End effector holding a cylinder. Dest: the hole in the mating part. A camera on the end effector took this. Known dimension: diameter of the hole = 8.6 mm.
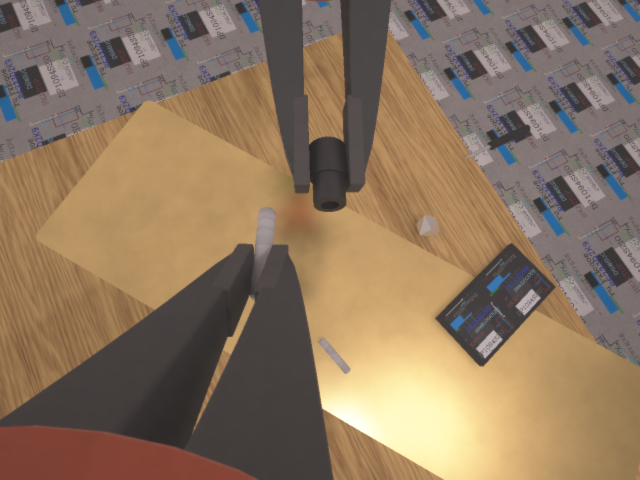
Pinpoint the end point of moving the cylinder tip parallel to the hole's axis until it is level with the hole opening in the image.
x=267, y=209

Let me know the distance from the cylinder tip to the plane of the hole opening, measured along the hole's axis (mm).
0.4 mm

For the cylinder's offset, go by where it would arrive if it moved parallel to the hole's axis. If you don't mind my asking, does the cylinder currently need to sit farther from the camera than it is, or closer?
closer

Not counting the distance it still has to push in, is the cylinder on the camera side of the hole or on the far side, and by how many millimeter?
On the far side, 2.7 mm.

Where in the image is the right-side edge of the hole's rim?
x=338, y=205

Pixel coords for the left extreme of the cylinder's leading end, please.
x=261, y=209

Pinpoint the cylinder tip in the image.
x=267, y=209

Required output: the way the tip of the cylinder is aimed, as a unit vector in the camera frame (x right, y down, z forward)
[0.02, -0.91, 0.42]

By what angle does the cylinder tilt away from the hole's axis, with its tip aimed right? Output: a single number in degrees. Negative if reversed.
4

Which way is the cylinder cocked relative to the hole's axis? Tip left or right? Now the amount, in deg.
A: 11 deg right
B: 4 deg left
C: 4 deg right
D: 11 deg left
C

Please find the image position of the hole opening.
x=330, y=205

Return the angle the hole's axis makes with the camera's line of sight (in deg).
64 deg
